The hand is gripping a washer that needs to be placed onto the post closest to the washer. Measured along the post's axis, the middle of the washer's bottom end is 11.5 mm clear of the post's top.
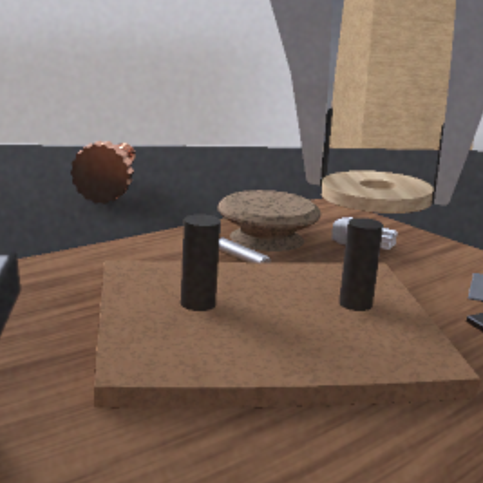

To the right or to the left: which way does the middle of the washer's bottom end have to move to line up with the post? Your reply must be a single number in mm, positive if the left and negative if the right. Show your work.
Leading end at (376, 197), post at (365, 223)
Gap along the axis ≈ 11.5 mm
Pushed straight on, it lands at (373, 223)
Its miss has a component of 8.1 px to the right
Scale that way ≈ 2.36 px/mm
Offset = 8.1 / 2.36 = 3.4 mm
=> 3.4
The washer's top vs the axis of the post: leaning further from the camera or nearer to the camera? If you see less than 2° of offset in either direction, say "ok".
ok
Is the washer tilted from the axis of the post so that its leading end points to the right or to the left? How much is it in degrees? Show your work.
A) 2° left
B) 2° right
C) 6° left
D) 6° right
Leading end at (376, 197)
10 mm back along its center line: (378, 174)
If it were straight, that would be at (379, 174)
The difference has a component of 0.8 px to the left
At about 2.4 px/mm, that's 0.8 / 2.4 = 0.3 mm
Its top leans asin(0.3 / 10) = 2° that way, so its leading end points to the right
=> B
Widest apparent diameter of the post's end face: 35 px
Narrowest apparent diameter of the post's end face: 10 px
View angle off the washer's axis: 75°
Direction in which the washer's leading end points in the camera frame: [-0.03, 0.97, 0.25]
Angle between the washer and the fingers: 2°
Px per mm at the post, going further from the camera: 0.7
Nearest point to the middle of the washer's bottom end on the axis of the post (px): (368, 197)
